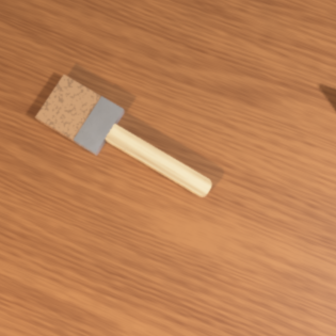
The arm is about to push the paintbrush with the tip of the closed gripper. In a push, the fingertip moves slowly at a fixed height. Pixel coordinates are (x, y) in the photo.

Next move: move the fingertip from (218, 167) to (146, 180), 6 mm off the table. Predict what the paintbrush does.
It slides, and turns clockwise by about 25° (seen from above).
